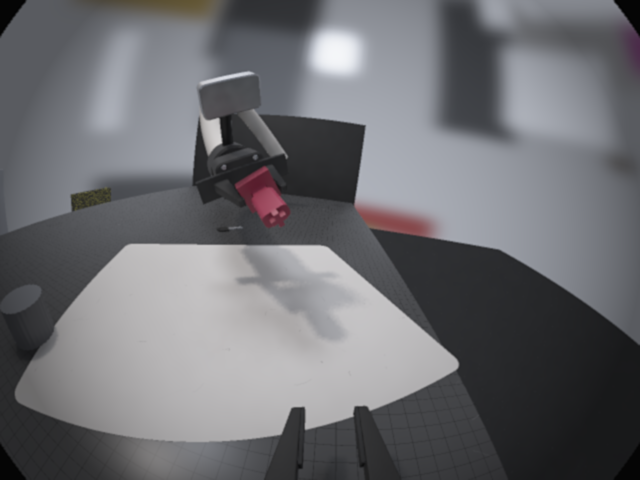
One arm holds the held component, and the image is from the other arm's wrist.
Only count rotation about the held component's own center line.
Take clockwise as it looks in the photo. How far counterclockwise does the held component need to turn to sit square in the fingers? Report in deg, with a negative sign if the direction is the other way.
-15.8
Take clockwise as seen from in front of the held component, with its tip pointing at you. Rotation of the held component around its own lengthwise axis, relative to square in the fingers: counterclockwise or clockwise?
counterclockwise
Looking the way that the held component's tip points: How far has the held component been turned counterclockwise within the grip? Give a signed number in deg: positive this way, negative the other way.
-15.8
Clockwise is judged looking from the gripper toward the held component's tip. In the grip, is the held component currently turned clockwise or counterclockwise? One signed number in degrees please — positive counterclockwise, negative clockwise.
-15.8
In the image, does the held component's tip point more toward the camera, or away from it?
toward
